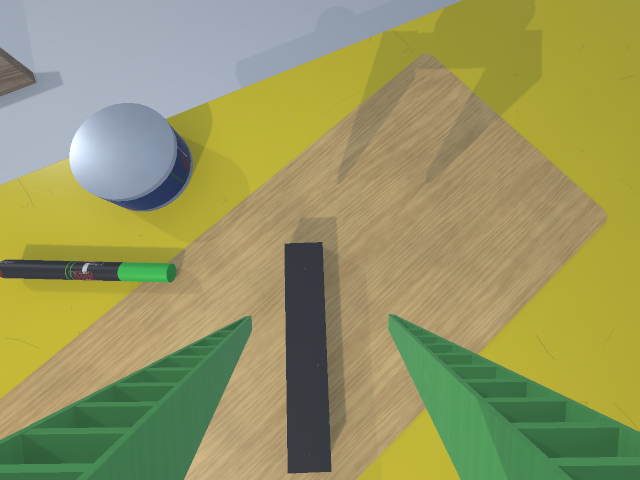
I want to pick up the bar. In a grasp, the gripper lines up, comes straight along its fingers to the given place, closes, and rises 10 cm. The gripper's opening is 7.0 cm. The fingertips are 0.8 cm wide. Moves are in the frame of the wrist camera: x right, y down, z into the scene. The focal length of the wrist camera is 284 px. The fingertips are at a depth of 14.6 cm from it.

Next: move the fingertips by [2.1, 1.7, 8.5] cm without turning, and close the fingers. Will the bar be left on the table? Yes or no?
Yes

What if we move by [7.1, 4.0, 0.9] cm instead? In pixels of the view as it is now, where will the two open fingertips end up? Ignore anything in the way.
[385, 391] and [514, 390]

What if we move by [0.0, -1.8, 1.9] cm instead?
[259, 282] and [380, 281]
